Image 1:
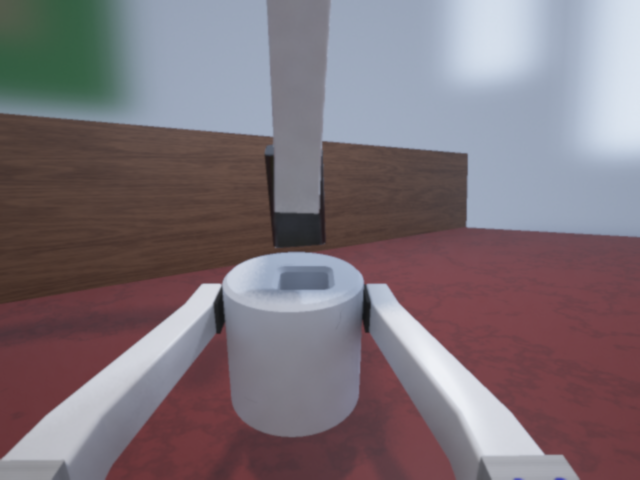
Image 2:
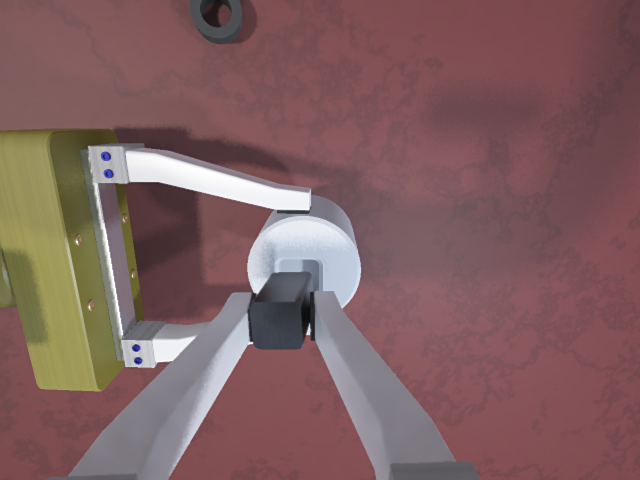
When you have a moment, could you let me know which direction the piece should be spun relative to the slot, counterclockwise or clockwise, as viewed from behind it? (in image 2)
Clockwise

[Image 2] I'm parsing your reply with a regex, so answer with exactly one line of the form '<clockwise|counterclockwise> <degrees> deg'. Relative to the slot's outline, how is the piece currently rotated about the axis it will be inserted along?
counterclockwise 4 deg

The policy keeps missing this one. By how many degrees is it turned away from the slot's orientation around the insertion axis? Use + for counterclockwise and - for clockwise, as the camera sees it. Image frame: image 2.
4°

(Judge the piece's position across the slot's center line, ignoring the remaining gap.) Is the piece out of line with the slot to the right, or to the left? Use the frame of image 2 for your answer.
left

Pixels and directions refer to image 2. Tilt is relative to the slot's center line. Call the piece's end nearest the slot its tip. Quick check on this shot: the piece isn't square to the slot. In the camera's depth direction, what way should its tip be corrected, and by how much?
Toward the camera, 2°

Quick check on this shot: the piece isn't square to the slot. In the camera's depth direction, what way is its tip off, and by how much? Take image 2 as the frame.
Away from the camera, 2°

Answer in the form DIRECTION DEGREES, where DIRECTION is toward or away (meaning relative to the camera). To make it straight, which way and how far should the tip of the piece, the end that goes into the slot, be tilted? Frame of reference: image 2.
toward 2

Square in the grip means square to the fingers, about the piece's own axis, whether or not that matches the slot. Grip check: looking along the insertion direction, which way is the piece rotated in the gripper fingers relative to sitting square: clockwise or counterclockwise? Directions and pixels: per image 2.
Counterclockwise

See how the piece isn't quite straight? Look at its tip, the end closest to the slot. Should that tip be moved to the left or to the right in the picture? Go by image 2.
Left

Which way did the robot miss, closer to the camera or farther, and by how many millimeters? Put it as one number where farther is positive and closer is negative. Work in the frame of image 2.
-1.3 mm

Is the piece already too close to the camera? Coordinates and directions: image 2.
Yes
